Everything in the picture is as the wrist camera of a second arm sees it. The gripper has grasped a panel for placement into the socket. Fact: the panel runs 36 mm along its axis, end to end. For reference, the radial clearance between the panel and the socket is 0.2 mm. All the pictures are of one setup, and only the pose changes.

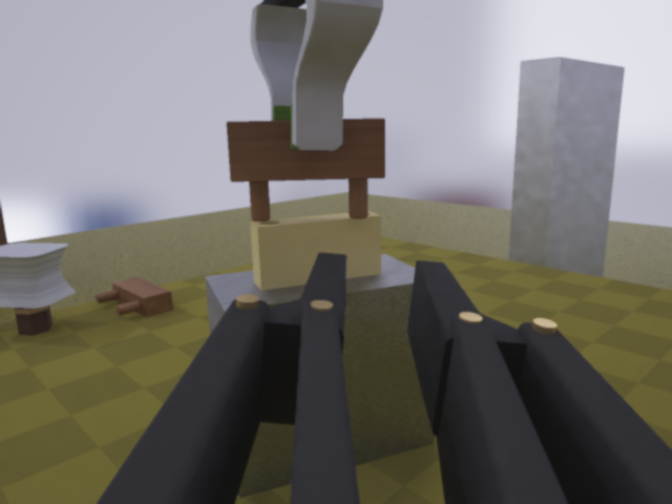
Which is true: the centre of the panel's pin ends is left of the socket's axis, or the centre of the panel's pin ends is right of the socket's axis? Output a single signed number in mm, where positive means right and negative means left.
-2.6
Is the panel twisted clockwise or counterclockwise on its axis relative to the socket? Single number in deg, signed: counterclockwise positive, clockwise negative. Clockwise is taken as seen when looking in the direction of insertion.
-20
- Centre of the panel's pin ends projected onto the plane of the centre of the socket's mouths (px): (309, 219)
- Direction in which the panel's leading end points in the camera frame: [0.02, 0.97, 0.24]

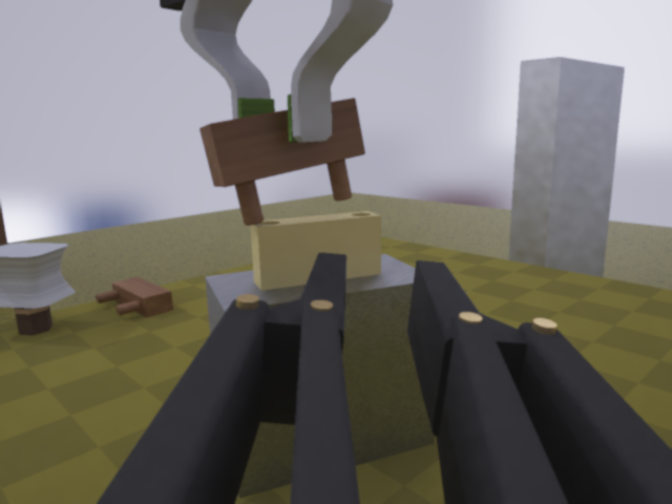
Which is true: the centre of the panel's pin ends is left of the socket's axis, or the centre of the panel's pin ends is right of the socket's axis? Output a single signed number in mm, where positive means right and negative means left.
-5.9
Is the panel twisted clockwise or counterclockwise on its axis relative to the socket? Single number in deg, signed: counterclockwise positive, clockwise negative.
+6
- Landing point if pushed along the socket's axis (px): (301, 220)
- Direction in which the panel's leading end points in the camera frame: [0.19, 0.95, 0.23]

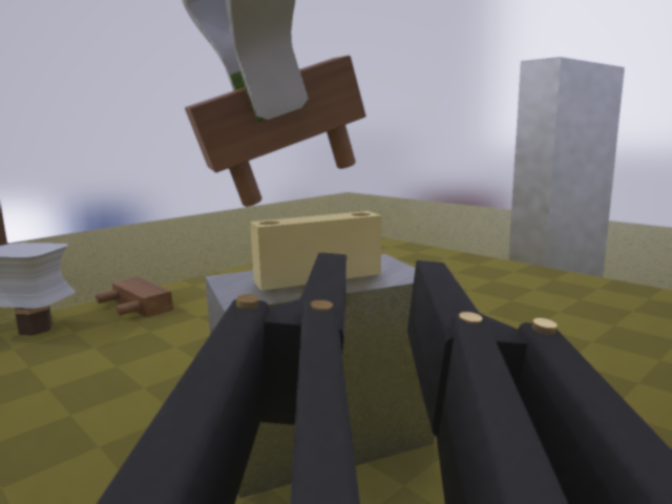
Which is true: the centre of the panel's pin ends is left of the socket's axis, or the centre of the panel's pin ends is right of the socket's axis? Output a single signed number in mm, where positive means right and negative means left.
-5.2
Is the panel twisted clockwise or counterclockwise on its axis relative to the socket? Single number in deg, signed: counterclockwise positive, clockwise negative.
0
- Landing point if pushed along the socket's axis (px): (302, 223)
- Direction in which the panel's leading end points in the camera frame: [0.28, 0.88, 0.38]

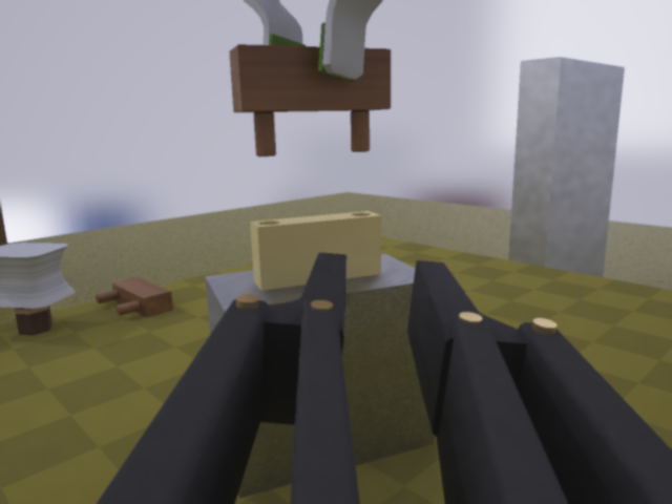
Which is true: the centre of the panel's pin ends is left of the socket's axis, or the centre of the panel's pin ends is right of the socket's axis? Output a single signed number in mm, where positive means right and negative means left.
+0.1
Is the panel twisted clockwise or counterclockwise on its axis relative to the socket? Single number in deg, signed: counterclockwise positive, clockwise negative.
0
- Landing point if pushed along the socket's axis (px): (317, 218)
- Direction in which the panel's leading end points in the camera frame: [0.03, 0.97, 0.24]

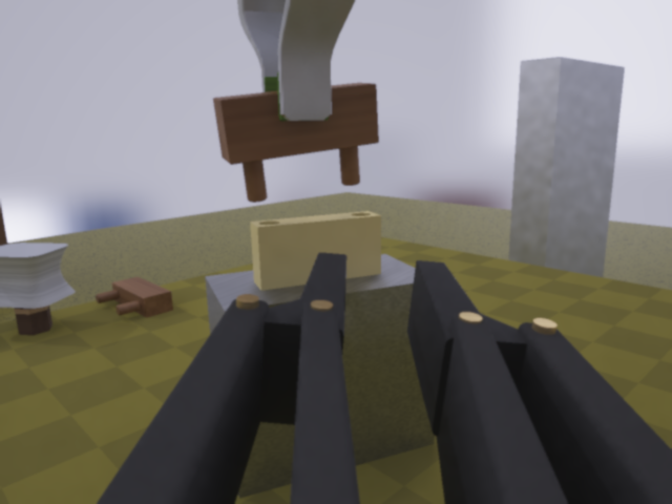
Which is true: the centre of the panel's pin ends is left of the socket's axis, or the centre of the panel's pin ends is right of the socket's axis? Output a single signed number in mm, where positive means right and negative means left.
-3.8
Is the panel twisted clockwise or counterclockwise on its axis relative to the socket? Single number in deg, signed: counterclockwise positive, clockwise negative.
0
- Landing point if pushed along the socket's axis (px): (306, 219)
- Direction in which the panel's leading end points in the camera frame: [0.07, 0.93, 0.36]

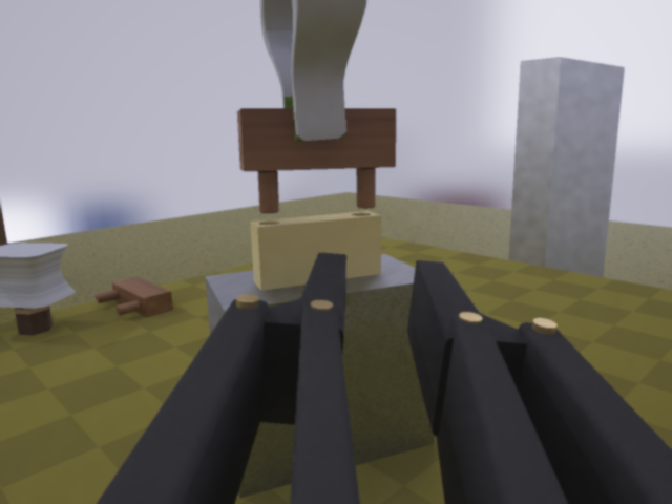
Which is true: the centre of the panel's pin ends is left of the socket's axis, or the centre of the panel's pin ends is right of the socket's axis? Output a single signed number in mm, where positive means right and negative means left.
+1.0
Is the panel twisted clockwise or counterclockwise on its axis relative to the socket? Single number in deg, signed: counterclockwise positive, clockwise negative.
-7
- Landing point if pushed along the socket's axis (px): (319, 219)
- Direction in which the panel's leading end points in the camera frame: [0.02, 0.98, 0.20]

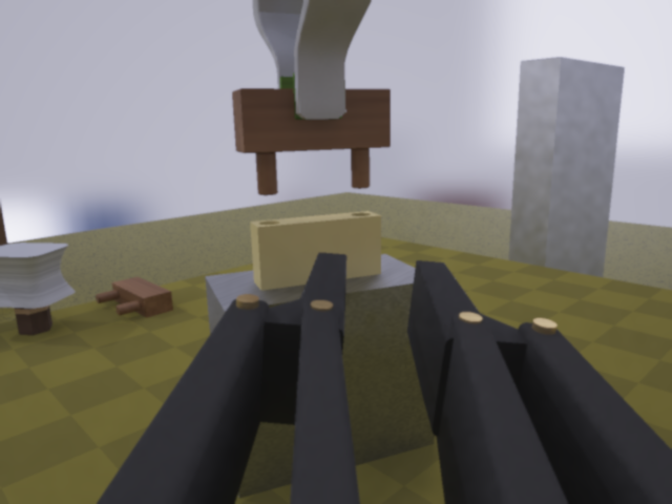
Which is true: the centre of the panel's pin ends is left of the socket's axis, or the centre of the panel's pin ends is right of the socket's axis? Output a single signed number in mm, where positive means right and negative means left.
0.0
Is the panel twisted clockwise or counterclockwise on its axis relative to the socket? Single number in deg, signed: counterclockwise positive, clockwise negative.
0
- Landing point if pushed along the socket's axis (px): (316, 218)
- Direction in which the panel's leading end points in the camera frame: [0.02, 0.97, 0.24]

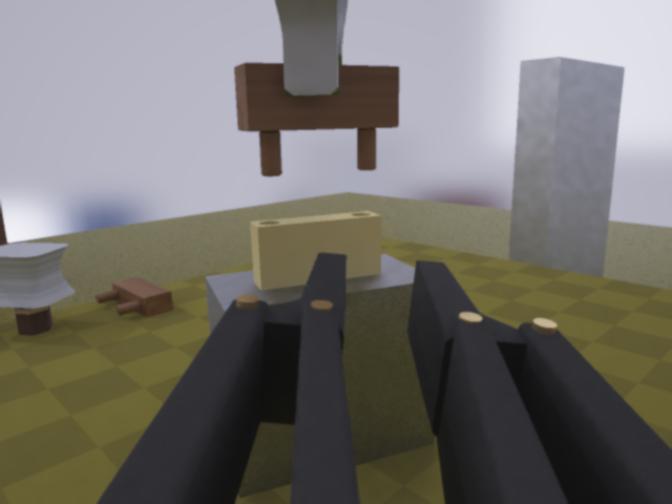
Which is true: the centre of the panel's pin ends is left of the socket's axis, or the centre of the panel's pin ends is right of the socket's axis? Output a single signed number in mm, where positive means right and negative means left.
+2.1
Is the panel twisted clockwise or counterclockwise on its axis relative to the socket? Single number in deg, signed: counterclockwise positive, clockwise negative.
+2
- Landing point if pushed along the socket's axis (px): (322, 221)
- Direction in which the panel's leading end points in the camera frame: [0.01, 0.97, 0.26]
